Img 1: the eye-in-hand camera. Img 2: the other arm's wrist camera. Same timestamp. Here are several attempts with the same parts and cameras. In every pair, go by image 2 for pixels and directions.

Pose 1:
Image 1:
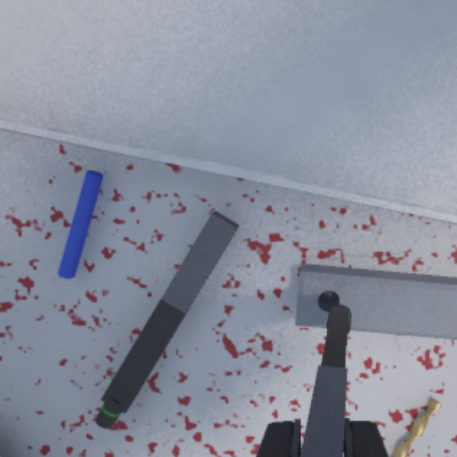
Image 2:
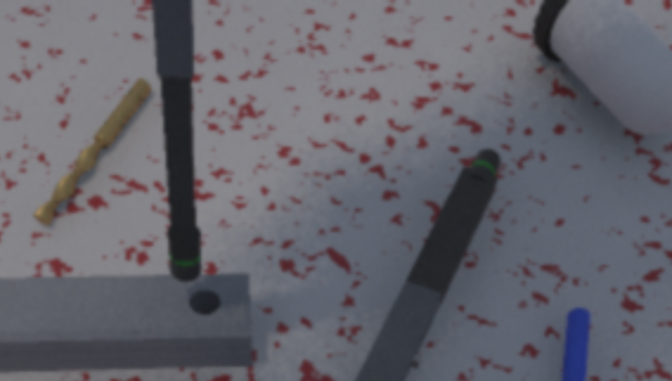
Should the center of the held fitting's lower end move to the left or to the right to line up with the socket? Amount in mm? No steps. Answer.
Right, 4 mm
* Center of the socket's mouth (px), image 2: (205, 302)

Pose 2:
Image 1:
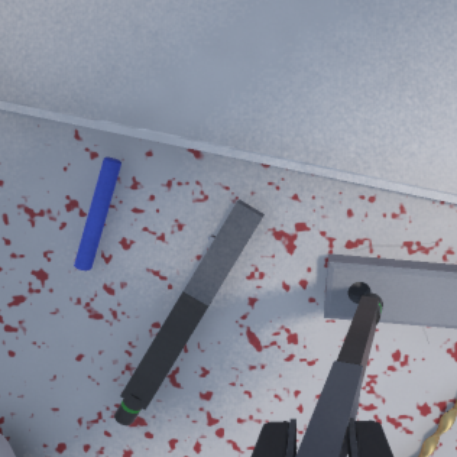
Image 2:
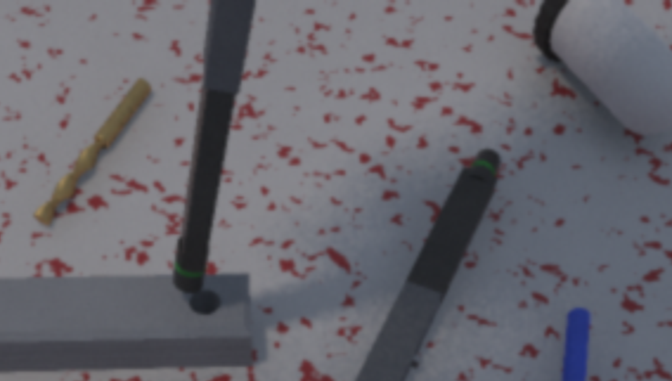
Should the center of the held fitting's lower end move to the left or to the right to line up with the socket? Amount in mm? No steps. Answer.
Right, 4 mm
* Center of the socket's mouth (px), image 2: (205, 302)
